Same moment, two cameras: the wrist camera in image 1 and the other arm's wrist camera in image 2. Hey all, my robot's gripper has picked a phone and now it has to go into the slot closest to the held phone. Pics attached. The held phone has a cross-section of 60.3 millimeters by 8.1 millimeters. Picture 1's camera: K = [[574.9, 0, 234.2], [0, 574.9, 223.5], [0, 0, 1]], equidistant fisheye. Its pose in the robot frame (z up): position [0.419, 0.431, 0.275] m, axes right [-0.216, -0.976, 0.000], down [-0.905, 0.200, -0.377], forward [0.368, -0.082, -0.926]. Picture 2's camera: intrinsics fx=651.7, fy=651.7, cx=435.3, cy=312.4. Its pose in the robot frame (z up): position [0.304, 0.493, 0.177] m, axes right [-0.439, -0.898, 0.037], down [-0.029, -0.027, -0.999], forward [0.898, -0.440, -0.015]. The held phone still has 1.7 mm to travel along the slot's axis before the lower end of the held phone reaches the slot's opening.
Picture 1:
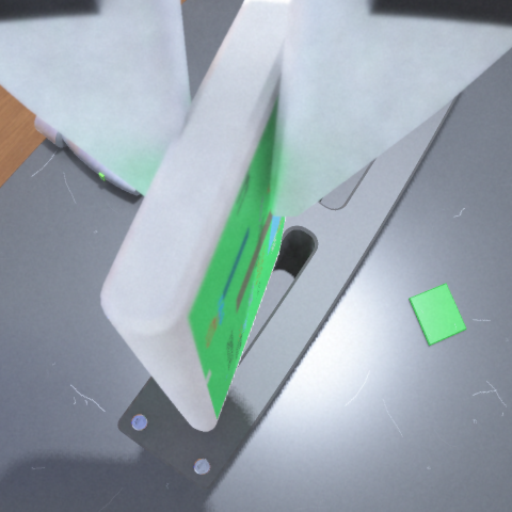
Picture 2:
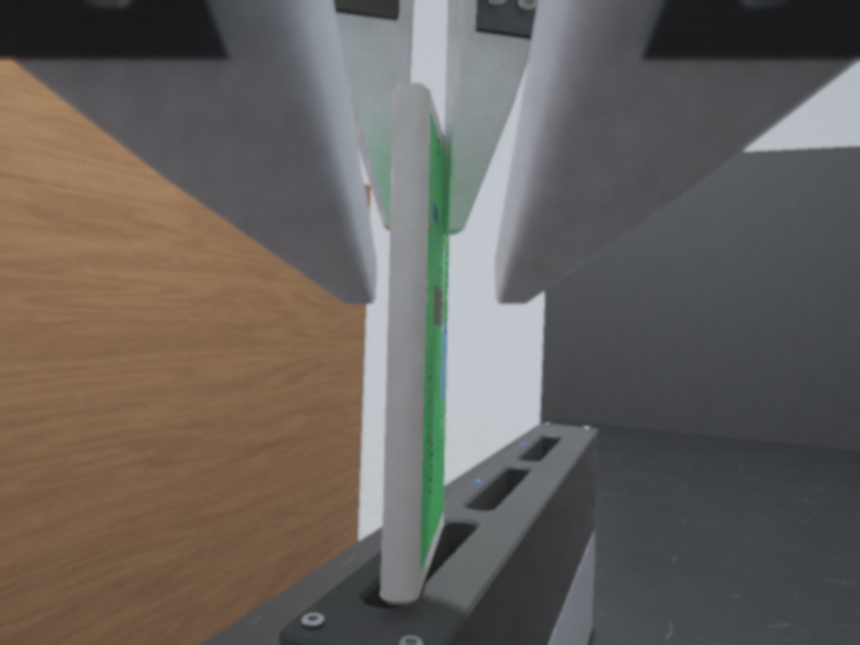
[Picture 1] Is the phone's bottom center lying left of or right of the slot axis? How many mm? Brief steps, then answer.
Bottom at (236, 331), slot at (250, 313)
Gap along the axis ≈ 1.7 mm
Pushed straight in, it lands at (236, 332)
Its miss has a component of 14.9 px left
Scale that way ≈ 3.46 px/mm
Offset = 14.9 / 3.46 = 4.3 mm
So: 4.3 mm left
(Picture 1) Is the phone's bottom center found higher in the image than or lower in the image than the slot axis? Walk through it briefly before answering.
Bottom at (236, 331), slot at (250, 313)
Gap along the axis ≈ 1.7 mm
Pushed straight in, it lands at (236, 332)
Its miss has a component of 18.9 px down in the image
Scale that way ≈ 3.36 px/mm
Offset = 18.9 / 3.36 = 5.6 mm
So: Lower
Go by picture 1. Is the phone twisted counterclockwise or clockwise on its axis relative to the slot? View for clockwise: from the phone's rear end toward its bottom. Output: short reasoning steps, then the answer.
Across its bottom, its midline runs from (226, 328) to (246, 334)
Matched to the slot, that would run from (227, 325) to (244, 337)
So it's rolled about 14° counterclockwise
So: Counterclockwise
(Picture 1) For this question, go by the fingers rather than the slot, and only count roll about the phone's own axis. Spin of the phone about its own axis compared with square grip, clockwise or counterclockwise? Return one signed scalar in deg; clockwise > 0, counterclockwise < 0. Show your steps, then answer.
Across its bottom, its midline runs from (226, 328) to (246, 334)
Square in the fingers, that would run from (225, 331) to (246, 331)
So it's rolled about 20° clockwise
So: 20
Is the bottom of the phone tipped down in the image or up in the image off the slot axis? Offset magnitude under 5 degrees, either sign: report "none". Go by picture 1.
none
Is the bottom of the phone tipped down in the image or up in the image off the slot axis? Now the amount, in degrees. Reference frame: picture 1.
3 degrees down
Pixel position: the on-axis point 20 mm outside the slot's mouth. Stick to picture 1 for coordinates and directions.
(253, 296)
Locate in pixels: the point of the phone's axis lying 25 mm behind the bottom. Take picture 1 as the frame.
(236, 305)
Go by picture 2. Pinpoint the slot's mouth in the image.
(428, 555)
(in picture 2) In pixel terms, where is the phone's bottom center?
(417, 557)
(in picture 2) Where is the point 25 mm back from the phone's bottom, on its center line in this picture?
(419, 457)
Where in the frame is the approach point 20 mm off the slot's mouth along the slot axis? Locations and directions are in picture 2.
(431, 478)
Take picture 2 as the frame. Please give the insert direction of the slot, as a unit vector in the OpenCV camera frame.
[-0.04, 1.00, 0.01]
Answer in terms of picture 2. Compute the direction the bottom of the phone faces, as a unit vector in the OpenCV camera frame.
[-0.02, 1.00, -0.04]
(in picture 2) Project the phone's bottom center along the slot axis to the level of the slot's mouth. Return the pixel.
(416, 564)
